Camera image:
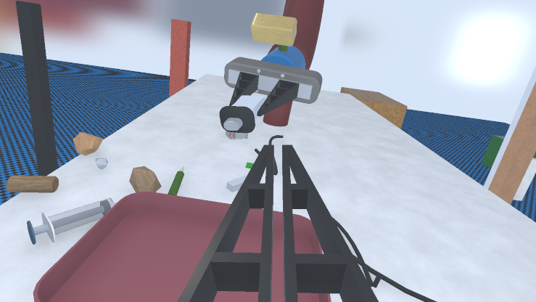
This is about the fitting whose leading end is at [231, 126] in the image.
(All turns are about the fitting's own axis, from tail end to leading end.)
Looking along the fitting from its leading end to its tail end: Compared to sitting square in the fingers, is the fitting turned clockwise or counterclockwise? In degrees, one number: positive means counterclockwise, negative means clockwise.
11

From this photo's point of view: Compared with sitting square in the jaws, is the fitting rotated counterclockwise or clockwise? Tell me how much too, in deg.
counterclockwise, 11 deg
